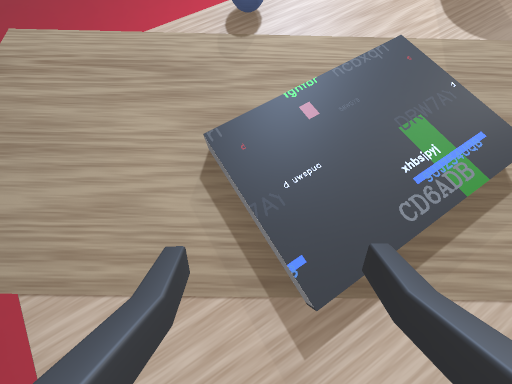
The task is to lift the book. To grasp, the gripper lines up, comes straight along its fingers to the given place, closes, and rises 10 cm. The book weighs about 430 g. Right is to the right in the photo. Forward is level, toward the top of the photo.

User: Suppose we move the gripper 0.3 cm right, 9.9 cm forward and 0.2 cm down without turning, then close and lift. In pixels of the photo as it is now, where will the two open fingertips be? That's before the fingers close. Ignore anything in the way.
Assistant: (213, 79) and (340, 79)

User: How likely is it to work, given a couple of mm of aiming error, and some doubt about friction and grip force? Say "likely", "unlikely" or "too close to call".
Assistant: unlikely
